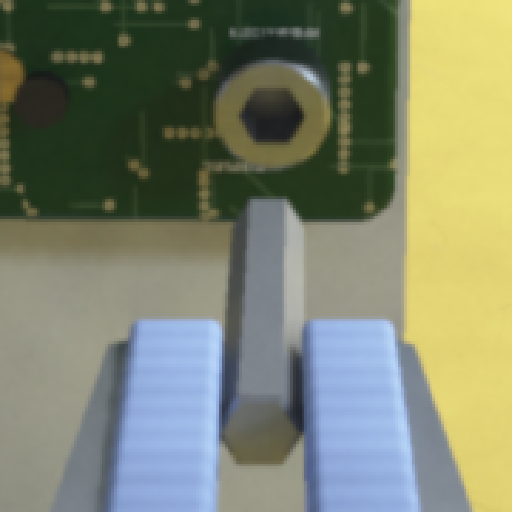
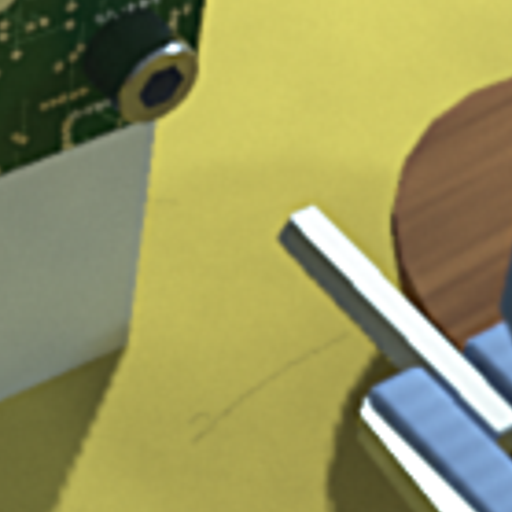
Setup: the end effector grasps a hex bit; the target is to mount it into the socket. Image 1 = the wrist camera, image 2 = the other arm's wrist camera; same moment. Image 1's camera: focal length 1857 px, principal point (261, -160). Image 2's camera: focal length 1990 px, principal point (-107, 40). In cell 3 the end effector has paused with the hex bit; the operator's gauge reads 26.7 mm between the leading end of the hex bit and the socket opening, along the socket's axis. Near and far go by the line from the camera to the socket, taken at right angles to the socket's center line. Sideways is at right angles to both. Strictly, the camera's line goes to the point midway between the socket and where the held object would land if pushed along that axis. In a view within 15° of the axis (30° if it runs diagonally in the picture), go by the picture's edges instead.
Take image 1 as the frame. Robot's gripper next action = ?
It's lined up and straight, so guide it straight in.
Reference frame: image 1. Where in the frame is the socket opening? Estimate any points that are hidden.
(271, 116)
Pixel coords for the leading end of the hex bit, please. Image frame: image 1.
(268, 225)
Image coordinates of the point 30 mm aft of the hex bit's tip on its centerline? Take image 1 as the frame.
(261, 400)
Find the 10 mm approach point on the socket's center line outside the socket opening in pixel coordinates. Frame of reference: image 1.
(270, 153)
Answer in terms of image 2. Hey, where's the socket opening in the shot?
(161, 86)
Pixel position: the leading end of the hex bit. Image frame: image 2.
(296, 226)
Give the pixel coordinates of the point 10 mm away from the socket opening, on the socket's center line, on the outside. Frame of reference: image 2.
(209, 137)
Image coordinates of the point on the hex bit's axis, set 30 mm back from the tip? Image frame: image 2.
(476, 413)
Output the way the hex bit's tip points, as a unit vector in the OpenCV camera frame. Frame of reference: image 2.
[-0.48, -0.58, 0.66]
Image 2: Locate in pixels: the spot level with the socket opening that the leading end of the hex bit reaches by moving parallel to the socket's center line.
(161, 86)
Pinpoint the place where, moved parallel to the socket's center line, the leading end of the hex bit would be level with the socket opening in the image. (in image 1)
(272, 115)
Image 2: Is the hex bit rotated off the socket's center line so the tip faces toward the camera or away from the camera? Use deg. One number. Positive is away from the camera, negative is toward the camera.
0
